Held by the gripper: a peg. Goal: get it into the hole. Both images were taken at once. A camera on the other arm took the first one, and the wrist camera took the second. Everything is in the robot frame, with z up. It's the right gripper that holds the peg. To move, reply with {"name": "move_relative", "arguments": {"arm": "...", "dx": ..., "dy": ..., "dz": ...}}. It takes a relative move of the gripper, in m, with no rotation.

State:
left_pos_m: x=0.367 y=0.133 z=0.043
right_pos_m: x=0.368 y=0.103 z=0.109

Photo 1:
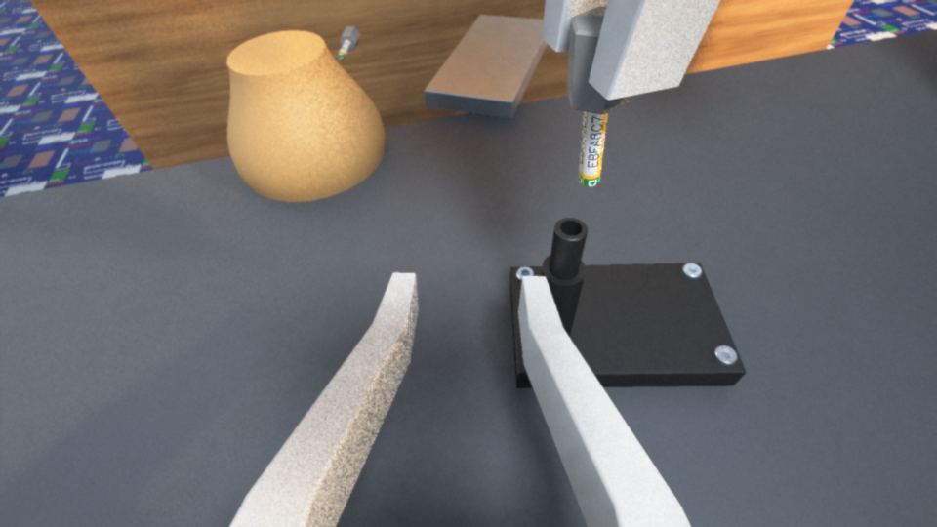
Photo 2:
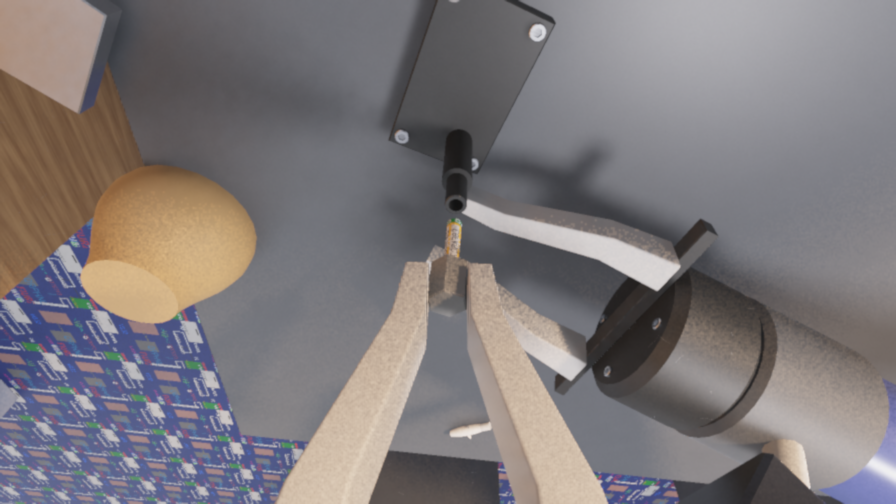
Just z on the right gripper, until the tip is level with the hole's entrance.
{"name": "move_relative", "arguments": {"arm": "right", "dx": 0.000, "dy": 0.000, "dz": -0.015}}
